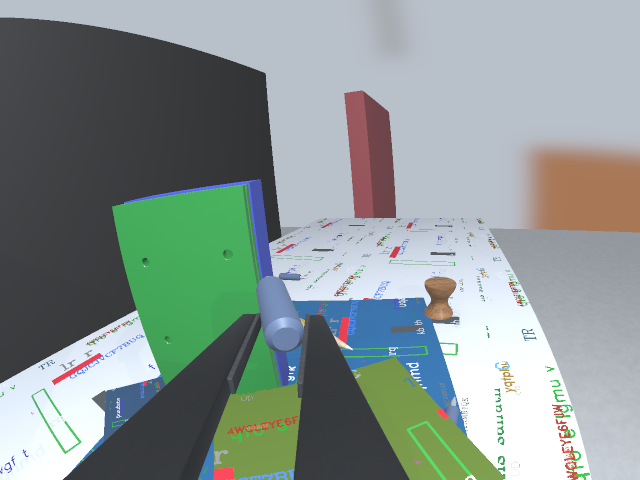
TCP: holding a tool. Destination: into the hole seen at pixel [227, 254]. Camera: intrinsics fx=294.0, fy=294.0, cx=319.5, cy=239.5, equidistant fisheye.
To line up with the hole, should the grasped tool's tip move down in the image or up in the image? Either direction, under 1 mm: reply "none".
down

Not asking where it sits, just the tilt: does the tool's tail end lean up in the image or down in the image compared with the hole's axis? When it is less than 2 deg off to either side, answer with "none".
none

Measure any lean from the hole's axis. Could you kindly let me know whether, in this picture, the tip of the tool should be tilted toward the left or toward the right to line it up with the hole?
The tip should be tilted toward the right.
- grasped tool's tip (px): [267, 276]
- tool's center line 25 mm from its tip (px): [273, 299]
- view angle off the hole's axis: 22.4 deg
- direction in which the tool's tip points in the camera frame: [-0.26, -0.21, 0.94]
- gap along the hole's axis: 45 mm
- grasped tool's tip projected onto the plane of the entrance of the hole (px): [276, 249]
